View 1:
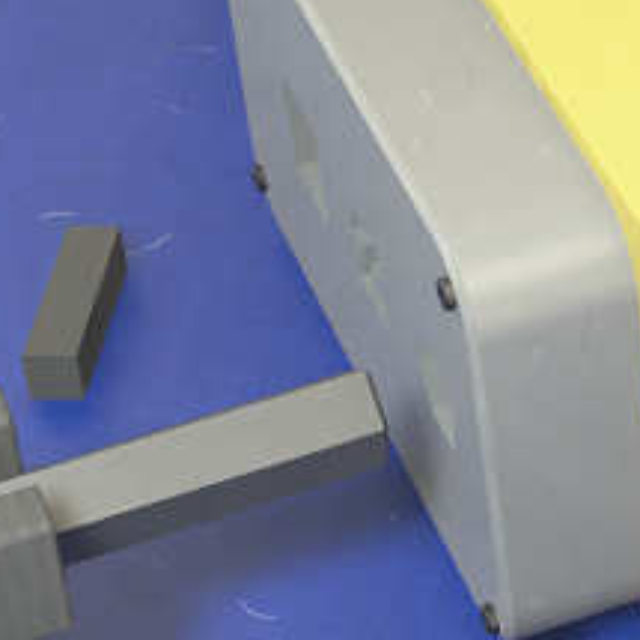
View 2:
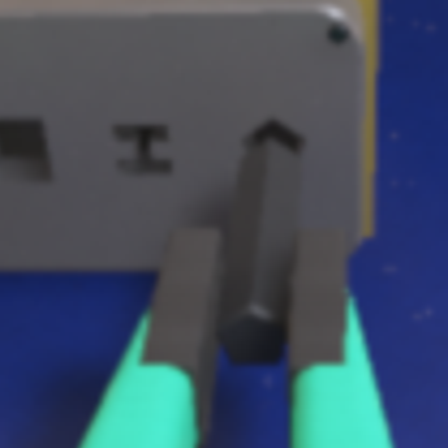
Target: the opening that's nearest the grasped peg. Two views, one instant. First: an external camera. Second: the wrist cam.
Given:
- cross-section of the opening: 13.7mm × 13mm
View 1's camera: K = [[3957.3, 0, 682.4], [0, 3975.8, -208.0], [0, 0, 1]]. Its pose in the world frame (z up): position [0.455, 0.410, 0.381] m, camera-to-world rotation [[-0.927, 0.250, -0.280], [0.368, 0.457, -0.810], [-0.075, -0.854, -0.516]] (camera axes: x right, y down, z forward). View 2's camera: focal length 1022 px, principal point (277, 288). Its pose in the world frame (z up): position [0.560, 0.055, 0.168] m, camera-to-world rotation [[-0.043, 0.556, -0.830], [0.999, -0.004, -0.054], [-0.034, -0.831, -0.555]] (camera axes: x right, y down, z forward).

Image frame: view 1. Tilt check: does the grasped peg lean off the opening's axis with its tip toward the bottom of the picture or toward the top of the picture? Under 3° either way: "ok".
ok

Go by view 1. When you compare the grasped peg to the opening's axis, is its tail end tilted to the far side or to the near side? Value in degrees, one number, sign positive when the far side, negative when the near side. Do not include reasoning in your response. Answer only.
0
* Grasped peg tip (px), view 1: (376, 410)
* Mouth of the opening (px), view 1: (437, 392)
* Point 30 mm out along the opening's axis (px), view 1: (199, 466)
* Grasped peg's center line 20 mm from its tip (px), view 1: (217, 460)
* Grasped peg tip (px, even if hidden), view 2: (271, 165)
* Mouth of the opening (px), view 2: (273, 149)
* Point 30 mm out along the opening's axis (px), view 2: (266, 221)
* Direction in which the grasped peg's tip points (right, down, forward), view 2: [0.04, -0.56, 0.83]
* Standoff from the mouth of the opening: 8 mm
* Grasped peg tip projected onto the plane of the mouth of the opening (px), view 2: (273, 148)
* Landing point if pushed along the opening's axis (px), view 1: (437, 391)
